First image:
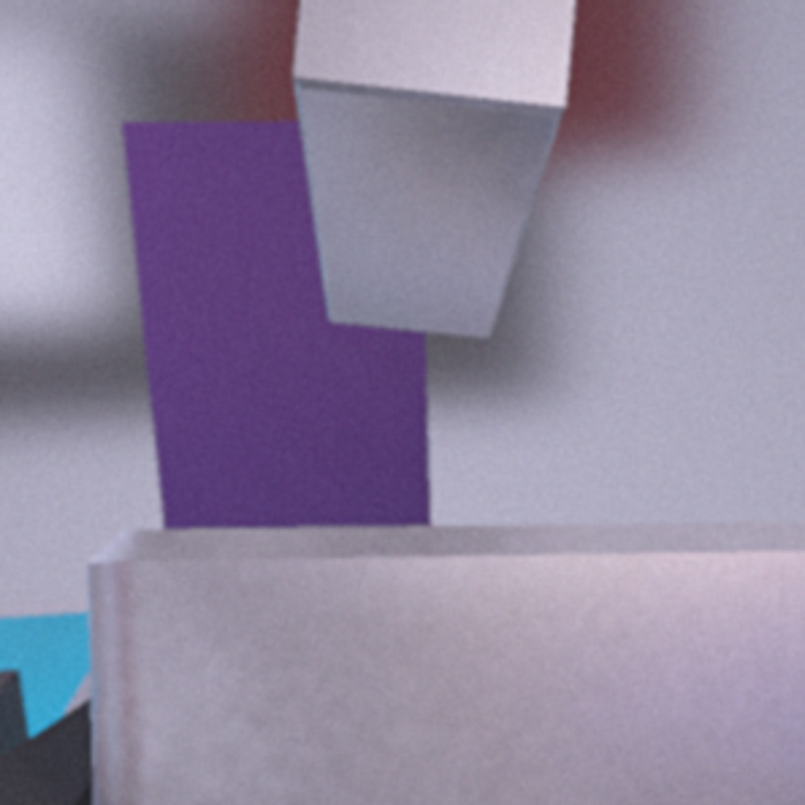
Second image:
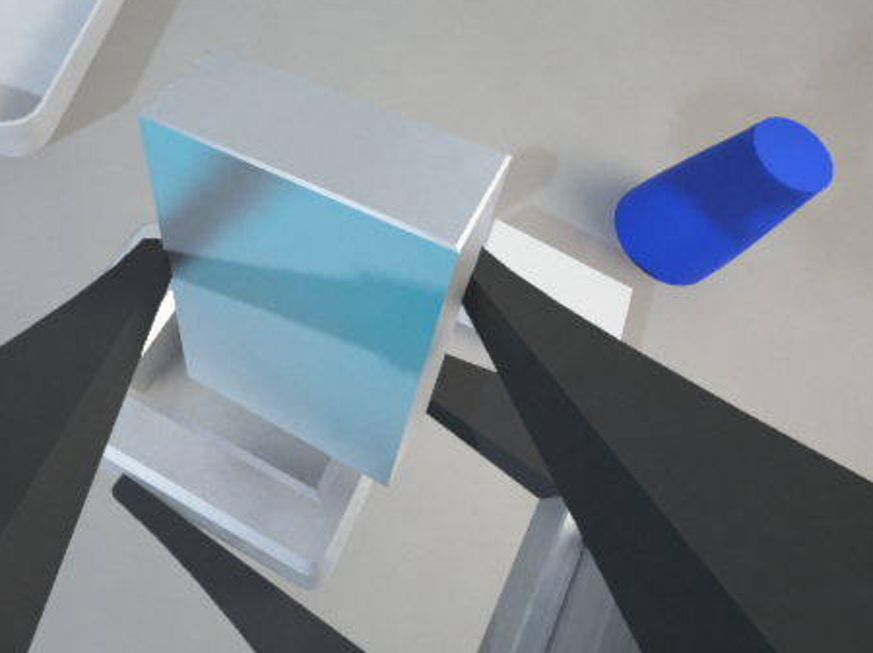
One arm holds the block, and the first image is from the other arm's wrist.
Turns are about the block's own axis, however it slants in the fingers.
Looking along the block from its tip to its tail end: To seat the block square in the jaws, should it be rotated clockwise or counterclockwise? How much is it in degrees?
30.1 degrees clockwise
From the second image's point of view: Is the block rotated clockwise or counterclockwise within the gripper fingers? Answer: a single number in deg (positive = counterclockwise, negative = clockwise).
-30.1
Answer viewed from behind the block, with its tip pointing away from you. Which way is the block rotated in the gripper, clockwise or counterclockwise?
Clockwise
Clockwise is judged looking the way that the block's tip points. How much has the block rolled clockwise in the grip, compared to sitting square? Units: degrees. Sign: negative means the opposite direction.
30.1
